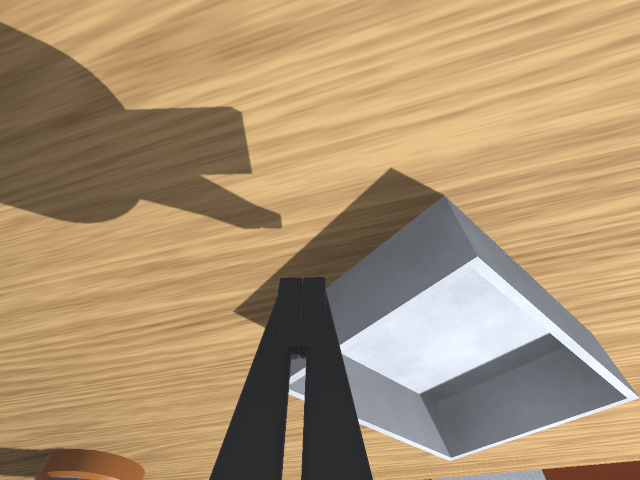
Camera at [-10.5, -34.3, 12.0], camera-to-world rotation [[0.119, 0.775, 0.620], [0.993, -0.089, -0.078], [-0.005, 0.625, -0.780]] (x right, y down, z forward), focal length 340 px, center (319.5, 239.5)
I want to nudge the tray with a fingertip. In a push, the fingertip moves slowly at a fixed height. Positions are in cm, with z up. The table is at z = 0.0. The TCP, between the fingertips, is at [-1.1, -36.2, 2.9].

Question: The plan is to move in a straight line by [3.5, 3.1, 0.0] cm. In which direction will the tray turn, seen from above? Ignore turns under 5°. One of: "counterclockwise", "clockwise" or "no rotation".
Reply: no rotation
